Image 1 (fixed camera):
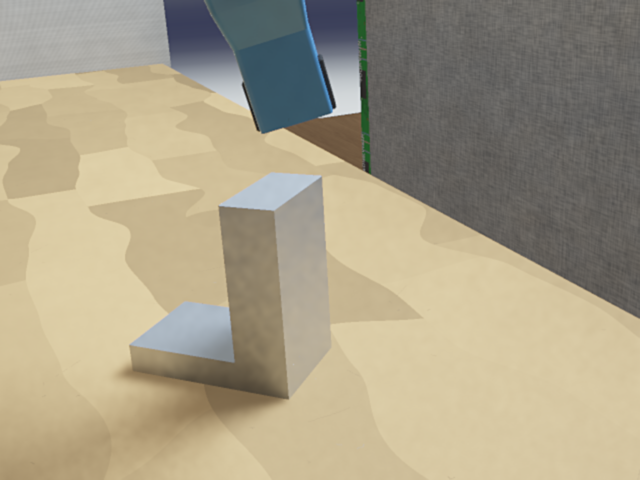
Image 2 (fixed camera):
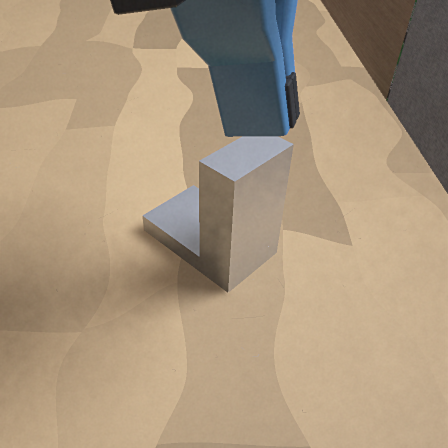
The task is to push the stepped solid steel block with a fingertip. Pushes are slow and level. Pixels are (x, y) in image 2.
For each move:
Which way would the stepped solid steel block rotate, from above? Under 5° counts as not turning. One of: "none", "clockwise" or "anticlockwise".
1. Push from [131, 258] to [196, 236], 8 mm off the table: clockwise
